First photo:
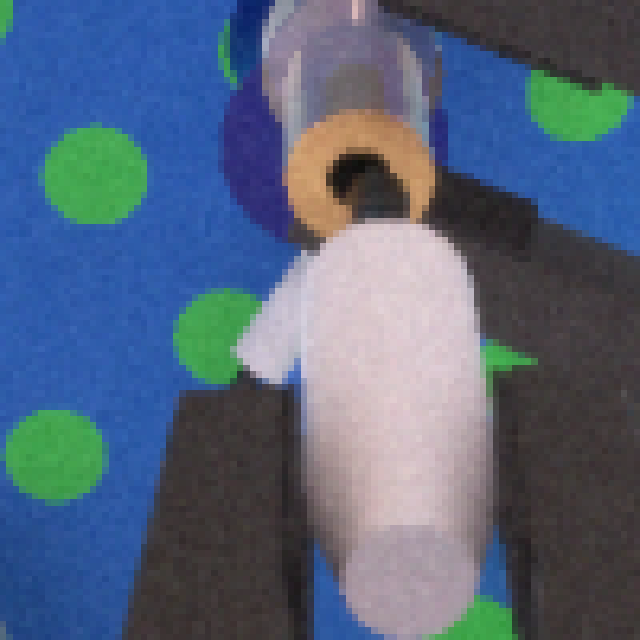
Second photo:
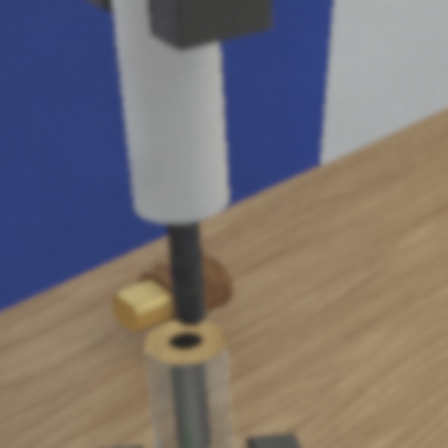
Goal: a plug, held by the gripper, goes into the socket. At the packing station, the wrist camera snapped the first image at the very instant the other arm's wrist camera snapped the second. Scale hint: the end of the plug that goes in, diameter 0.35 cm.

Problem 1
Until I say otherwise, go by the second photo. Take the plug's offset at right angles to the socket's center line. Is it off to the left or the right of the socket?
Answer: right
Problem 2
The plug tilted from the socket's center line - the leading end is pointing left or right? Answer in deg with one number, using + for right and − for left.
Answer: 0
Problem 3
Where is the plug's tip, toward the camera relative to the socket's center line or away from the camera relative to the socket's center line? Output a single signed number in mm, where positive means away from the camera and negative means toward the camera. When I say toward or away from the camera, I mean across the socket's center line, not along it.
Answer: -0.8
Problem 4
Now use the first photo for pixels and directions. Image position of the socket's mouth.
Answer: (359, 178)
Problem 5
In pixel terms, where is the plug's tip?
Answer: (378, 192)
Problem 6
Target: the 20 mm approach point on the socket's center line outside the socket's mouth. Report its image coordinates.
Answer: (369, 329)
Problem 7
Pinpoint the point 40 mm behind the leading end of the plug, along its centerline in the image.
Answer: (406, 548)
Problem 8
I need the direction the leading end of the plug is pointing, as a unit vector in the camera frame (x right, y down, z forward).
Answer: [0.01, -0.39, 0.92]
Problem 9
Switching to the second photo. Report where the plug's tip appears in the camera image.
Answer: (191, 321)
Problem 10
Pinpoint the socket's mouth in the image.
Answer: (185, 341)
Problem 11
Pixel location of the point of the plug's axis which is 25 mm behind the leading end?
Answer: (172, 97)
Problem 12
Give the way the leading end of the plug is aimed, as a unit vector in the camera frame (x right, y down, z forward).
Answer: [0.10, 0.84, 0.53]
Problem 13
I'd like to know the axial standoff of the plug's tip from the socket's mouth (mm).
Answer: 2.9 mm
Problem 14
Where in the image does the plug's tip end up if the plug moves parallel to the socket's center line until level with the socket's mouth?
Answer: (192, 344)
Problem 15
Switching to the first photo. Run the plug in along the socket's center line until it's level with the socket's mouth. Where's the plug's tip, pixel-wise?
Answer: (376, 172)
